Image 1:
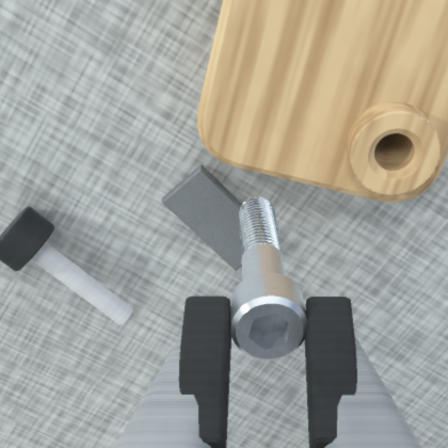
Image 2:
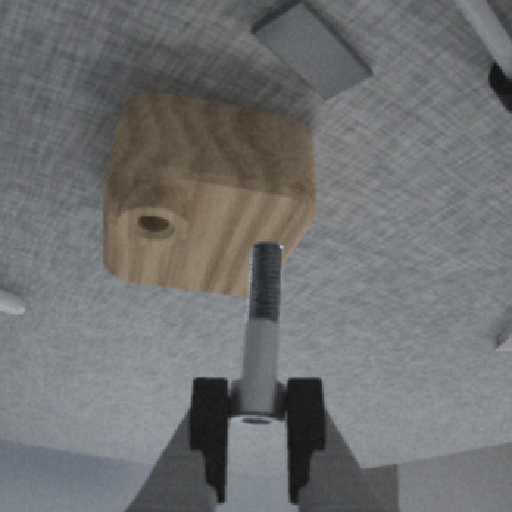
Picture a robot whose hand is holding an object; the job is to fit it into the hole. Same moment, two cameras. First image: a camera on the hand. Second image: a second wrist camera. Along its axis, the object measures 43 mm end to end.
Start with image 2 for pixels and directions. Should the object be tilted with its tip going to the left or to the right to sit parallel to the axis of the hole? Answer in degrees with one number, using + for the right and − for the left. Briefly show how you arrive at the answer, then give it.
Tip at x=267, y=248
30 mm back along its center line: x=260, y=365
If it were straight, that would be at x=265, y=365
The difference has a component of 5.8 px to the left
At about 4.5 px/mm, that's 5.8 / 4.5 = 1.3 mm
Its back end leans asin(1.3 / 30) = 2° that way, so its tip points to the right
Final answer: -2
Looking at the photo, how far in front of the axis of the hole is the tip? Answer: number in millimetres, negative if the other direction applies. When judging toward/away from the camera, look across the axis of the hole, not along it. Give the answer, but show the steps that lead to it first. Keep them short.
Image 2: tip at x=267, y=248, hole at x=152, y=228
Image 1: tip at x=257, y=212, hole at x=395, y=155
Let g be the gap along the axis, d the offset away from image 2's camera, and s the offset to the right in image 2
s ≈ 30.2 mm
In image 2 it looks 0.8 mm out along the axis: 0.85 g + 0.52 d - 0.06 s = 0.8
In image 1 it looks -2.9 mm out along the axis: 0.41 g - 0.72 d - 0.55 s = -2.9
Solving: g = 10.9 mm, d = -12.8 mm
Final answer: 12.8
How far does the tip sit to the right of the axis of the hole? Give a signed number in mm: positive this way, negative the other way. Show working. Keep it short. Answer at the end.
Tip at x=267, y=248, hole at x=152, y=228
Gap along the axis ≈ 11.1 mm
Pushed straight in, it lands at x=268, y=210
Its miss has a component of 114.6 px to the right
Scale that way ≈ 3.79 px/mm
Offset = 114.6 / 3.79 = 30.2 mm
Final answer: 30.2
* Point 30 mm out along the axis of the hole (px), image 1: x=427, y=213
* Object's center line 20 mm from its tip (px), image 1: x=262, y=259
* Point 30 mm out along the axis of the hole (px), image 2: x=138, y=329
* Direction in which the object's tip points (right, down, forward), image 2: [0.07, -0.91, 0.41]
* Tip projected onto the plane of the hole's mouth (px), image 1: x=256, y=191
